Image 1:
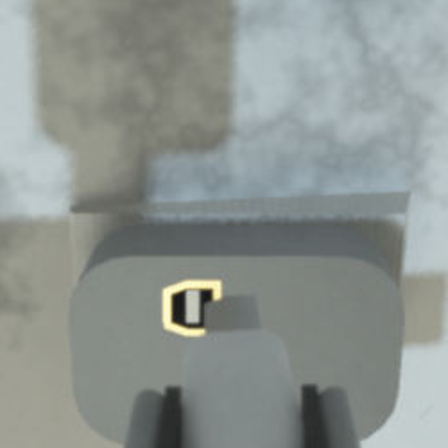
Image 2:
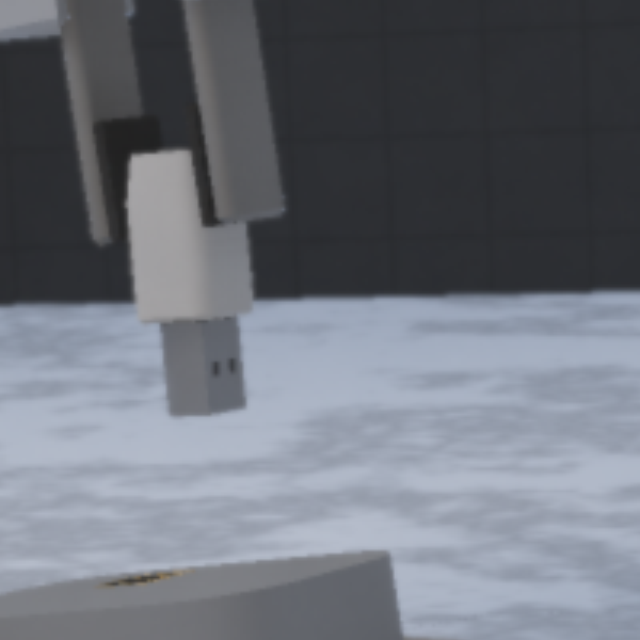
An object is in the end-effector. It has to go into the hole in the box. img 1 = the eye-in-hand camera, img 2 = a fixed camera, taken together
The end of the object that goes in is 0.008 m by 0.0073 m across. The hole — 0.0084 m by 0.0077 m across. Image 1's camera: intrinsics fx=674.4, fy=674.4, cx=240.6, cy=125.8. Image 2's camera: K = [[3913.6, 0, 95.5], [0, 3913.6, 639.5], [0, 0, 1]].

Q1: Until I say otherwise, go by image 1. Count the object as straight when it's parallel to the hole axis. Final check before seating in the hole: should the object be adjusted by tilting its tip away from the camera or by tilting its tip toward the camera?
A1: It should be adjusted by tilting its tip 2° toward the camera.
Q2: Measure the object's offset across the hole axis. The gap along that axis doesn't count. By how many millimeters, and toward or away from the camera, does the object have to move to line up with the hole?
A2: 10.1 mm away from the camera.
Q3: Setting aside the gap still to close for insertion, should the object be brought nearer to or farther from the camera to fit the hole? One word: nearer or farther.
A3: farther
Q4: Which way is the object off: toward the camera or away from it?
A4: Toward the camera, 10.1 mm.
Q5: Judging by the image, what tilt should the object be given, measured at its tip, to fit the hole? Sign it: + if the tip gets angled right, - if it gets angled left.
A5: 3°
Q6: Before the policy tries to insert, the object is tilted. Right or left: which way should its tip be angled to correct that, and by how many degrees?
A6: Right, 3 degrees
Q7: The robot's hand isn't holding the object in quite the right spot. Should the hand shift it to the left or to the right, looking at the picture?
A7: It should shift it to the left.
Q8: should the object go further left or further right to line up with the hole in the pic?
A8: further left
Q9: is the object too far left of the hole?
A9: no
